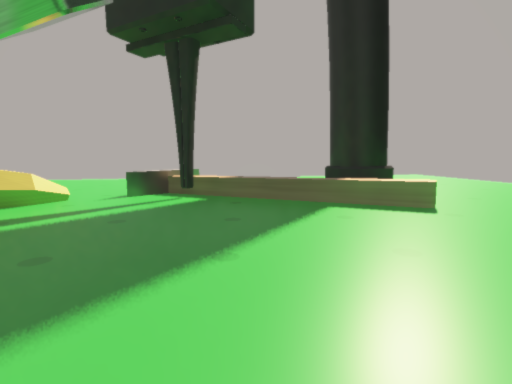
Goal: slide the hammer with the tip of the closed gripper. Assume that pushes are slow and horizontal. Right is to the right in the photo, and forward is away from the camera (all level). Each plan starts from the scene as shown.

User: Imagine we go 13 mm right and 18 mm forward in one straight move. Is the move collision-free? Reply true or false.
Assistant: false

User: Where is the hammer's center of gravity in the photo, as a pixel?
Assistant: (182, 181)

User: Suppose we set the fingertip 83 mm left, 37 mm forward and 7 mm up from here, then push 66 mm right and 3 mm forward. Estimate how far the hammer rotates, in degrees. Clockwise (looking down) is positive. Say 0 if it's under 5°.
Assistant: 0

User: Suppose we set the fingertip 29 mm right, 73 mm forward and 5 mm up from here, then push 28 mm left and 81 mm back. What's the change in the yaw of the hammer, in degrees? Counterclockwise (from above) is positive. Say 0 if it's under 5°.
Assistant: -42

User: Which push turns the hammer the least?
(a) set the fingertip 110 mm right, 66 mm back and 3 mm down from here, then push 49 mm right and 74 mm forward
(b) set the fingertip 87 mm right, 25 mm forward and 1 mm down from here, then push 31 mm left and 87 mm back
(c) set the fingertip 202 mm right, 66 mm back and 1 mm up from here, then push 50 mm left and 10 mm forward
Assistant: (c)

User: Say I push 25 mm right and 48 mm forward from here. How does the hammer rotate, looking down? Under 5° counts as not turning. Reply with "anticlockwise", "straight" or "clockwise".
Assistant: anticlockwise

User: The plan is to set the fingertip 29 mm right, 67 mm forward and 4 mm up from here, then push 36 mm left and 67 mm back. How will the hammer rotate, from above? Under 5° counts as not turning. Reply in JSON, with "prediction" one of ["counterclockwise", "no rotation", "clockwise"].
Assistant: {"prediction": "clockwise"}

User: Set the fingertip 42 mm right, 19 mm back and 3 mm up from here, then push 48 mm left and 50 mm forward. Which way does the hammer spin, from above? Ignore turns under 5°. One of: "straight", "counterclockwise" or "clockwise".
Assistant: counterclockwise

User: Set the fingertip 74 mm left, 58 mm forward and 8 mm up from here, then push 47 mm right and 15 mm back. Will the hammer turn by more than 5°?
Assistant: No.
